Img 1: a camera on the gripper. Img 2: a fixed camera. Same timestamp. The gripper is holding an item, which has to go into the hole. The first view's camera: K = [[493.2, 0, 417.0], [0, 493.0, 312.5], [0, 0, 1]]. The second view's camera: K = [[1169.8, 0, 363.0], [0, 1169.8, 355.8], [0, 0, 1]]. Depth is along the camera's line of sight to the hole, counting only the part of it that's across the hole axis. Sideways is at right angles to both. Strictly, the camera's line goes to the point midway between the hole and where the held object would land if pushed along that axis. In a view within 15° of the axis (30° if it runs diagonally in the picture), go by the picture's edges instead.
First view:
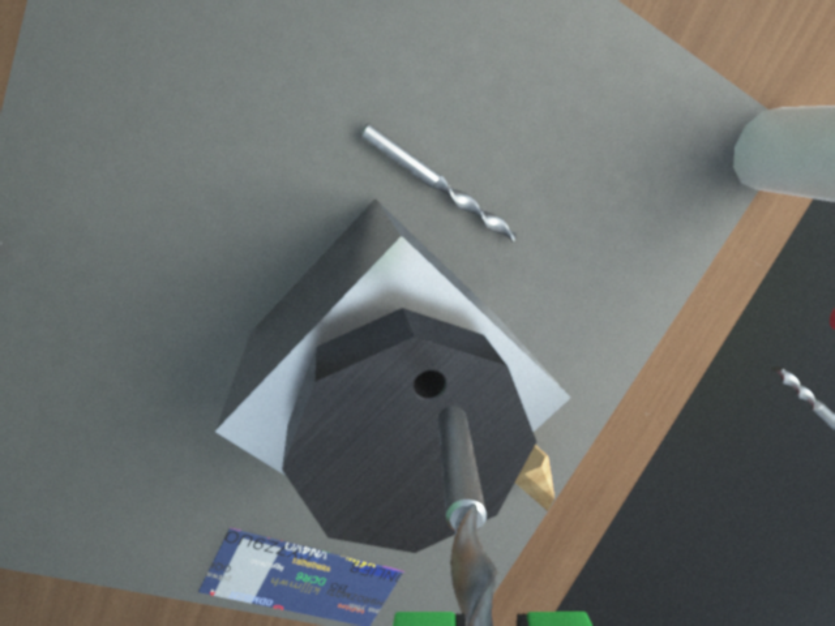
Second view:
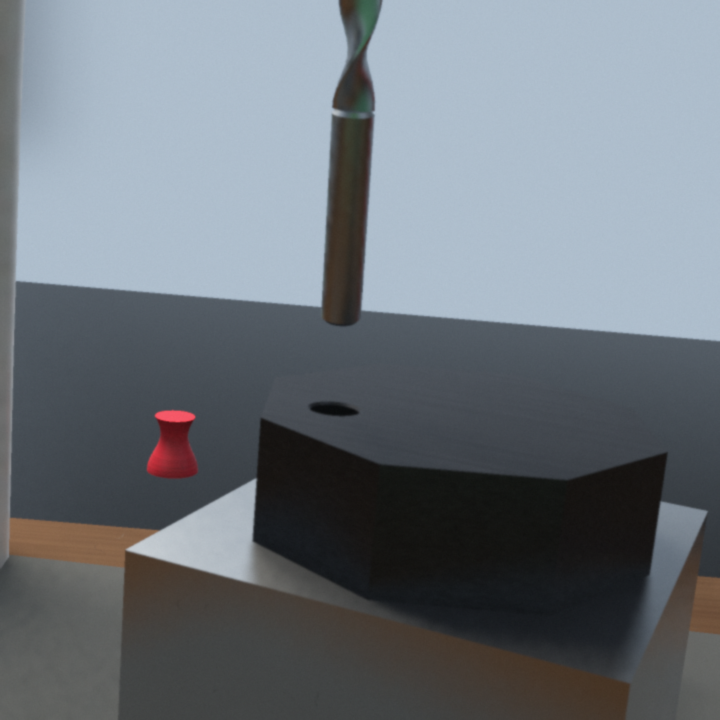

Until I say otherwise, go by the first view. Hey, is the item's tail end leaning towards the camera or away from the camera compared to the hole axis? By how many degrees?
Towards, 8°

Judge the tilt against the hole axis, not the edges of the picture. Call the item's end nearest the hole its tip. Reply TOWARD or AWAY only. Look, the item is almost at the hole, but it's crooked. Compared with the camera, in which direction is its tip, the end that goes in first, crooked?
AWAY

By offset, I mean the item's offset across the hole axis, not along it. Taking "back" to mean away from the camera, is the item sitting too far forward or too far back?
too far back

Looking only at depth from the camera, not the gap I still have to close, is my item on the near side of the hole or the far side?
It's on the far side.

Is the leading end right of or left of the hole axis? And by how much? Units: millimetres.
Right, 3 mm

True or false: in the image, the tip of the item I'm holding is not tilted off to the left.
True

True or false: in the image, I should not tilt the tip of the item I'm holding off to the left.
False
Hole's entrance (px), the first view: (429, 385)
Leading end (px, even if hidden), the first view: (452, 417)
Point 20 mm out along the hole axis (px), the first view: (443, 418)
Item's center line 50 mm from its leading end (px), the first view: (469, 538)
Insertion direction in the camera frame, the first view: [-0.17, -0.35, 0.92]
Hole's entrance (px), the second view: (334, 408)
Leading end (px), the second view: (340, 320)
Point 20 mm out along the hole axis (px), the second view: (342, 315)
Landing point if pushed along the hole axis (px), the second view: (333, 404)
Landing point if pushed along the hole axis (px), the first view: (438, 387)

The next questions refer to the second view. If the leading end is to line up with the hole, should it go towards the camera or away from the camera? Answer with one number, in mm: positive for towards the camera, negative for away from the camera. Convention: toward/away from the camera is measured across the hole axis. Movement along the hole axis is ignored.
3
